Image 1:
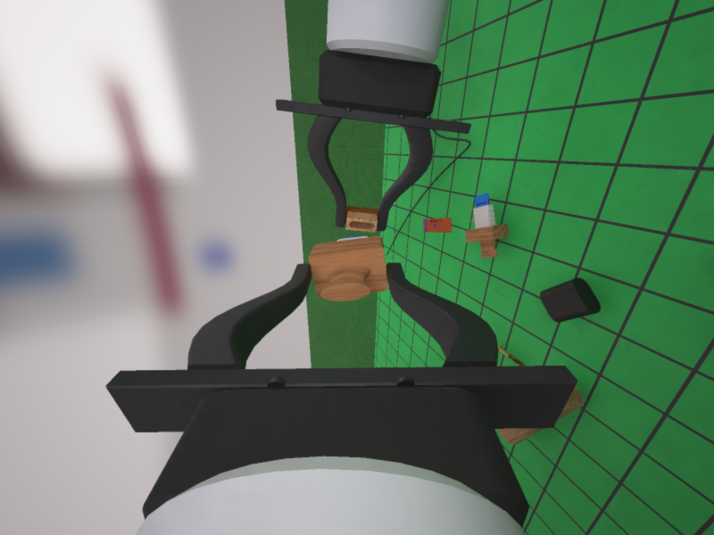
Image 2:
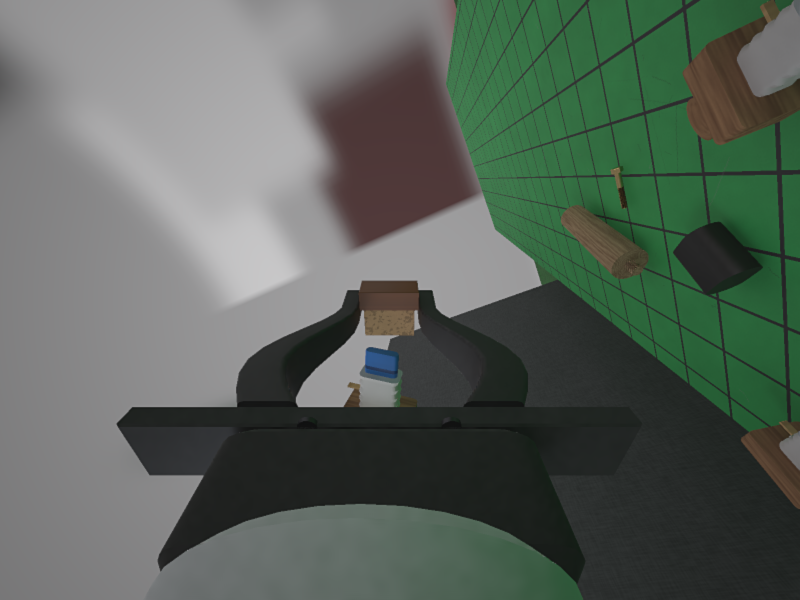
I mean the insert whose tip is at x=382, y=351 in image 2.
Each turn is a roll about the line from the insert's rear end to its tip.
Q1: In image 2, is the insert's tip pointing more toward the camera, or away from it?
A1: Toward

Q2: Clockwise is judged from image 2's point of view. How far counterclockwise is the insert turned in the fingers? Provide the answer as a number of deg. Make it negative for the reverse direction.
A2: -8

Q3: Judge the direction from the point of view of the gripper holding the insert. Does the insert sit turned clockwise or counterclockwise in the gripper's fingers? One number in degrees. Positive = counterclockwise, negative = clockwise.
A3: 8

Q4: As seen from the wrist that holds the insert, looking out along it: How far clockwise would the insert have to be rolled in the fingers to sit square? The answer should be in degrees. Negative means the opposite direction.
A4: 8

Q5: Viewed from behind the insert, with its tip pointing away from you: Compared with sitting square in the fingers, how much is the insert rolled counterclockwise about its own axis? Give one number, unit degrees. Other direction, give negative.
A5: 8
